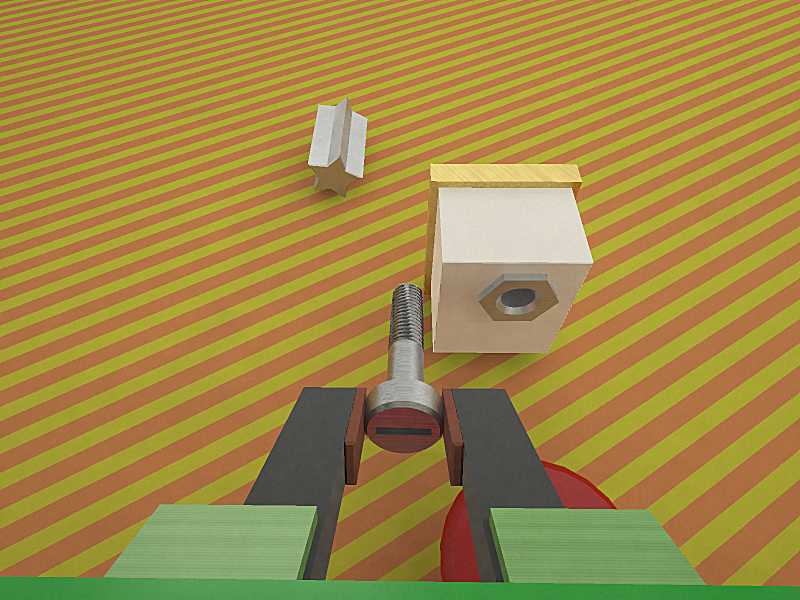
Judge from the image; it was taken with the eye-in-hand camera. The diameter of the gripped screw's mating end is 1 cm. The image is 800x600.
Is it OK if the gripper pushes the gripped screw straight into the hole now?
Not yet. Swing the gripped screw's rear end 17° further from the camera, pivoting on its tip. Move the gripped screw 35.6 mm to the right and 11.3 mm further from the camera. Then guide it straight in.

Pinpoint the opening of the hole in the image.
(518, 302)

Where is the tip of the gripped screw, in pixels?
(407, 294)

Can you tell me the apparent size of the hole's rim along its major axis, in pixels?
35 px

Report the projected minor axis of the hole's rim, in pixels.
19 px

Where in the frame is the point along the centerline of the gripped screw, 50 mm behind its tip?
(403, 420)

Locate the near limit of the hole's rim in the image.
(519, 291)

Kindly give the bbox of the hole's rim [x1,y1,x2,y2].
[501, 291, 536, 311]

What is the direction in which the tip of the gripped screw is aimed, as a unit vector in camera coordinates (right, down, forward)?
[0.03, -0.61, 0.80]

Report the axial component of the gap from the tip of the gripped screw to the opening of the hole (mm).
1.5 mm

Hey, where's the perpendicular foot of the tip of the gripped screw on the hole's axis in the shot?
(519, 305)
